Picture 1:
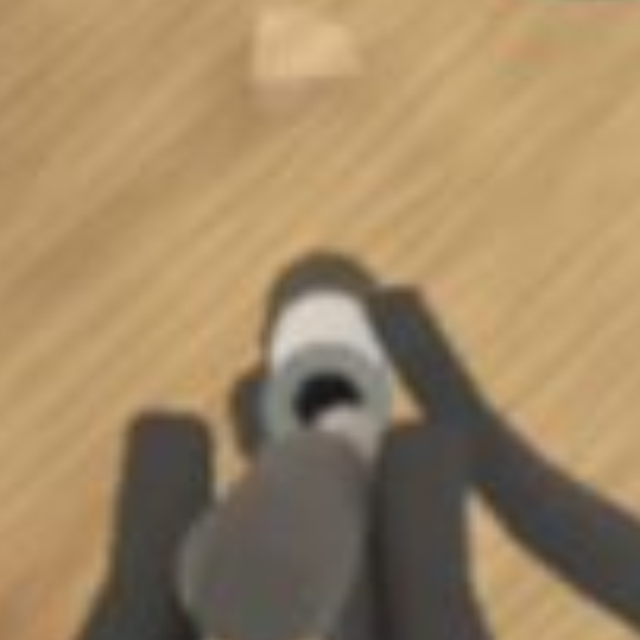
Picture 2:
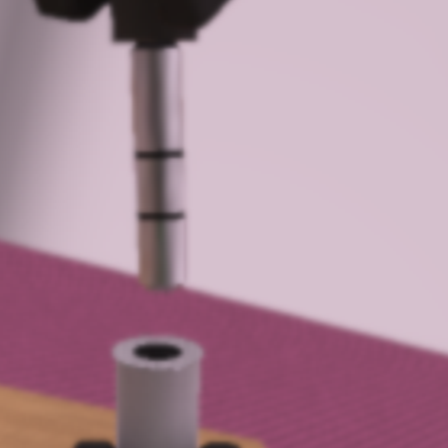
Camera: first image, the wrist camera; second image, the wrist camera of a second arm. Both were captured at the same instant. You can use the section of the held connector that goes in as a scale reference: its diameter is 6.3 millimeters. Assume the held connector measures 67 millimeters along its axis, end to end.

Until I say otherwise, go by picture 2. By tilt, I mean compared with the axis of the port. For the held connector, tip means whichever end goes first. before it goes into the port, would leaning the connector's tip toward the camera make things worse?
yes
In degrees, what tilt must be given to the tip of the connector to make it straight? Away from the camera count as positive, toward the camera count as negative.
+7°
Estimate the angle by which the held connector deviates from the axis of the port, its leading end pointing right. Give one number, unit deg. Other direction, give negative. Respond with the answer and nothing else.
2
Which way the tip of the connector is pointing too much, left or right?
It points too much to the right.
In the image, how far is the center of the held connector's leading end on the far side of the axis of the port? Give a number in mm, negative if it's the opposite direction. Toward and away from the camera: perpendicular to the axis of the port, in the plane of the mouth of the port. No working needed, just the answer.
-2.0
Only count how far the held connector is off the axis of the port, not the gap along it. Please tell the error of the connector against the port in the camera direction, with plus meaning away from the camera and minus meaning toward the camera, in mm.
-2.0 mm
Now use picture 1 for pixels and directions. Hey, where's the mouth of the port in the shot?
[328, 405]
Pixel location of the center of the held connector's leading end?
[347, 441]
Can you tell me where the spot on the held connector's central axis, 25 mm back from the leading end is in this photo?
[319, 485]
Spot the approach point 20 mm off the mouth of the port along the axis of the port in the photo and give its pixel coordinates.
[330, 454]
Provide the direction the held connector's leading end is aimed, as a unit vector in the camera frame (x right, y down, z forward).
[0.07, -0.14, 0.99]
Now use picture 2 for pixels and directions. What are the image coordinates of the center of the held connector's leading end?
[163, 288]
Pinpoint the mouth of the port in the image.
[157, 352]
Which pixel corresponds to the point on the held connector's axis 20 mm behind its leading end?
[158, 128]
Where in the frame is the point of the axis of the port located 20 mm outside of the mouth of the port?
[158, 205]
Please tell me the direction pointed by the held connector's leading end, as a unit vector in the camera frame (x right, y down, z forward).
[0.03, 0.94, 0.34]
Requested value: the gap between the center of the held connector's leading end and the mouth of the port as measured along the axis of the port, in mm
9.6 mm
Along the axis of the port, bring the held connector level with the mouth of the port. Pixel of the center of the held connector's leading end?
[163, 357]
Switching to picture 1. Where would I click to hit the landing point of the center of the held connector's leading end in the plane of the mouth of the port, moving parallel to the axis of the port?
[345, 418]
